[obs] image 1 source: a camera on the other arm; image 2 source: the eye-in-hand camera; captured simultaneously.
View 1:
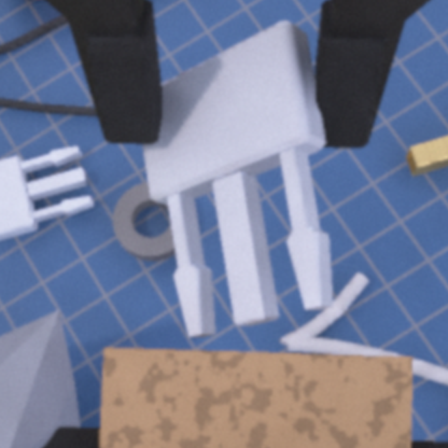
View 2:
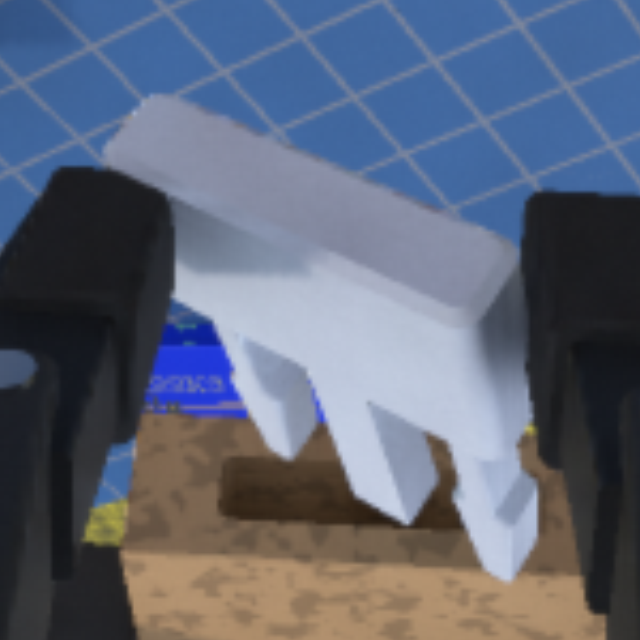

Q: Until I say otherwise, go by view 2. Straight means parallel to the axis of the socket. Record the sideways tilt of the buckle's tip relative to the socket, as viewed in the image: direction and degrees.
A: Right, 11°
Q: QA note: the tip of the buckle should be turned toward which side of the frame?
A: Left
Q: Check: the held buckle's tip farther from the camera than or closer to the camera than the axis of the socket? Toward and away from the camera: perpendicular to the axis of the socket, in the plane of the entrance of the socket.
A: closer
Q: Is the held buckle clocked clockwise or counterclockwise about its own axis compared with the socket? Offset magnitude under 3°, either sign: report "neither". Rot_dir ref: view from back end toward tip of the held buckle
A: clockwise
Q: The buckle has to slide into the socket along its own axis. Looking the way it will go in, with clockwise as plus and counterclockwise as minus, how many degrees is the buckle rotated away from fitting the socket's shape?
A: +31°
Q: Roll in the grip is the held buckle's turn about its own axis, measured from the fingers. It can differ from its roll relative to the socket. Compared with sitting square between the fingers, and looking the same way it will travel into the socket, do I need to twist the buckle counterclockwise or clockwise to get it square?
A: counterclockwise
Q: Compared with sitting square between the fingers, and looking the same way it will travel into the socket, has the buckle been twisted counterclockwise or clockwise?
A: clockwise
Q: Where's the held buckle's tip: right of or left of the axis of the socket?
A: right
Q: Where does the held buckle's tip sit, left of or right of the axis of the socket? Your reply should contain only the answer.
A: right
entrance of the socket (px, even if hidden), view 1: (248, 354)
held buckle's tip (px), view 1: (257, 322)
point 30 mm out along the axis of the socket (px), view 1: (254, 194)
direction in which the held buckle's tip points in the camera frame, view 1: [0.15, 0.99, -0.06]
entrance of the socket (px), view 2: (382, 495)
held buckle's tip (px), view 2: (397, 489)
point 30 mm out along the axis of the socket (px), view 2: (390, 336)
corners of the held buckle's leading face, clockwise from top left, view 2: (296, 405), (539, 535), (510, 584), (266, 447)
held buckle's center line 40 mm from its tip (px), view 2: (317, 257)
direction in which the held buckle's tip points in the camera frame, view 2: [0.21, 0.68, 0.70]
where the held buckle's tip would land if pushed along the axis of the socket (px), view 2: (395, 516)
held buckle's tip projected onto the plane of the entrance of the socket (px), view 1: (256, 353)
